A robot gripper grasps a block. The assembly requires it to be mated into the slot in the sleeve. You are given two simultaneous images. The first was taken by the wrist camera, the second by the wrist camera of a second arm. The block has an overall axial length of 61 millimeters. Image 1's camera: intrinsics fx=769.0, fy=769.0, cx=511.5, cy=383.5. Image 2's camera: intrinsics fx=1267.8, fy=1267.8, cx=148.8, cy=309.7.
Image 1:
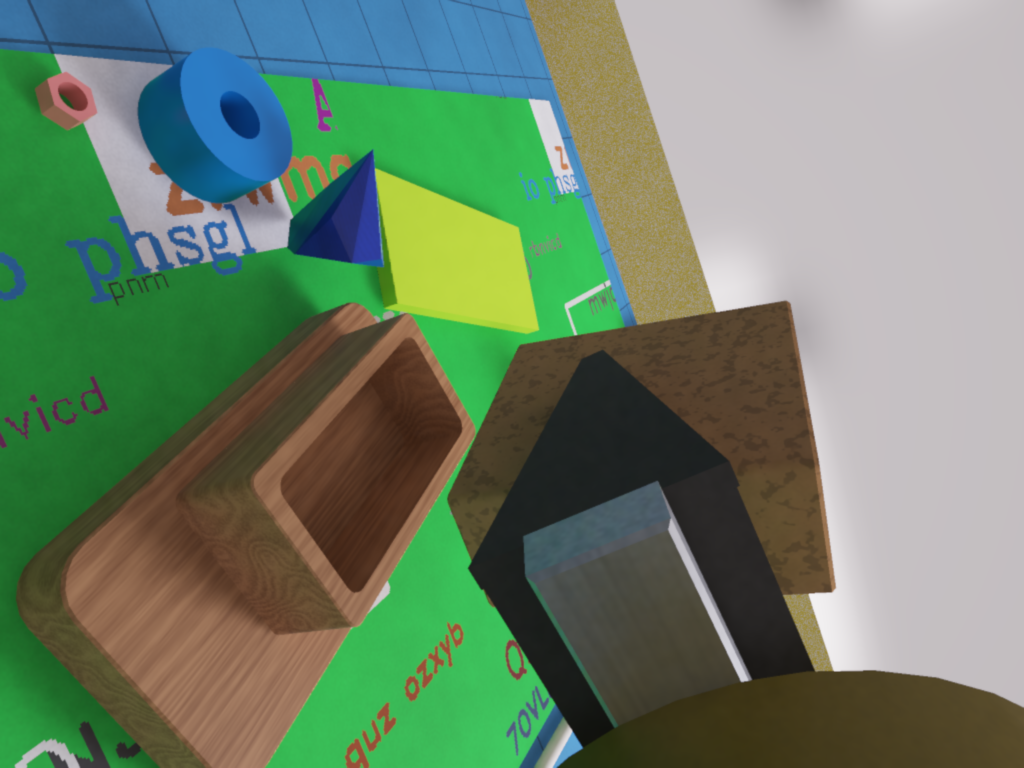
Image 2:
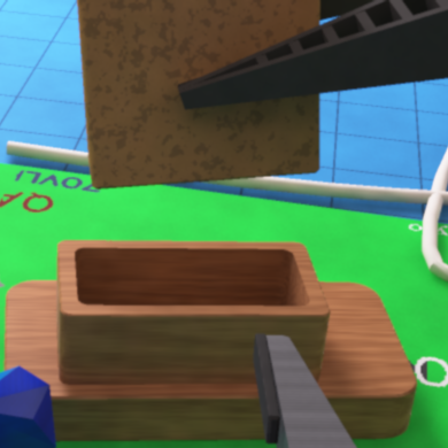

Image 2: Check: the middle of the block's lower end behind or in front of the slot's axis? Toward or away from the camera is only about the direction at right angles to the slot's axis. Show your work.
Image 2: leading end at x=200, y=167, slot at x=189, y=275
Image 1: leading end at x=505, y=461, slot at x=386, y=451
Let g be the gap along the axis, d the offset away from image 2's camera, and s the offset to the right in image 2
s ≈ 0.5 mm
In image 2 it looks 28.9 mm out along the axis: 0.86 g + 0.51 d = 28.9
In image 1 it looks 8.2 mm across the axis (down is positive): 0.95 d + 0.32 s = 8.2
Solving: g = 28.6 mm, d = 8.5 mm
Answer: Behind
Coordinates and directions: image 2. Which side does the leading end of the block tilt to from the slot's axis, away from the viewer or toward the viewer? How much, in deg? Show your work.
If it were straight, the block would be seen about 64° from end-on
It's seen about 73° from end-on
Its back end leans 73 - 64 = 9° away from the viewer, so its leading end points toward the viewer
Answer: Toward, 9°
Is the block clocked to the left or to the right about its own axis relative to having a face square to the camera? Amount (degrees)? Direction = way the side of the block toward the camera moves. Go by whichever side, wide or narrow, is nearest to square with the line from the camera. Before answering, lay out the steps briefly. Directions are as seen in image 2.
Across its leading end, its midline runs from x=93, y=175 to x=307, y=159
Square to the camera, that would run from x=93, y=171 to x=309, y=162
So it's rolled about 6° to the right
Answer: Right, 6°
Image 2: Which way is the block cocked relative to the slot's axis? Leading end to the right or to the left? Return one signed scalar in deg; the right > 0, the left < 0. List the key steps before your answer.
Leading end at x=200, y=167
30 mm back along its center line: x=196, y=54
If it were straight, that would be at x=210, y=59
The difference has a component of 14.0 px to the left
At about 3.94 px/mm, that's 14.0 / 3.94 = 3.6 mm
Its back end leans asin(3.6 / 30) = 7° that way, so its leading end points to the right
Answer: 7
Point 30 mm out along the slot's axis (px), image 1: x=496, y=423
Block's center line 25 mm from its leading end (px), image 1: x=621, y=448
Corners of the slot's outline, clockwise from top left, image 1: x=410, y=332, x=465, y=427, x=356, y=599, x=274, y=485
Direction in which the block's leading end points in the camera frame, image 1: [-0.93, 0.14, 0.34]
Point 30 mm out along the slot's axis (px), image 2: x=198, y=176
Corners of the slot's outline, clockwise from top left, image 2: x=74, y=247, x=291, y=249, x=311, y=306, x=77, y=305
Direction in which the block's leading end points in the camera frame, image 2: [0.05, 0.92, 0.39]
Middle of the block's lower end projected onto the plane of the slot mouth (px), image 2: x=192, y=260
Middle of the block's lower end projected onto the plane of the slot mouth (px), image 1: x=400, y=484
